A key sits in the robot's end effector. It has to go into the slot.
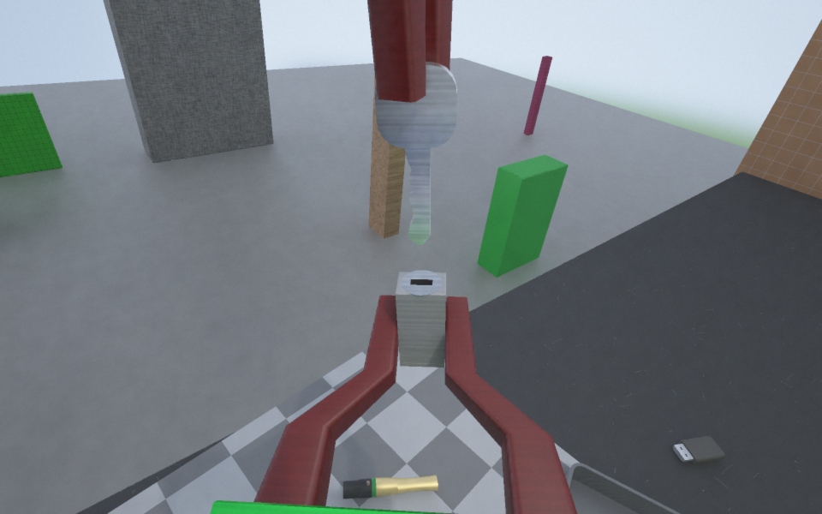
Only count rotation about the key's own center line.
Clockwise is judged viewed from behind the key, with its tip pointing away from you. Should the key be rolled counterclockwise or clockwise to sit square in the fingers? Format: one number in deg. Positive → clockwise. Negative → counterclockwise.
20.4
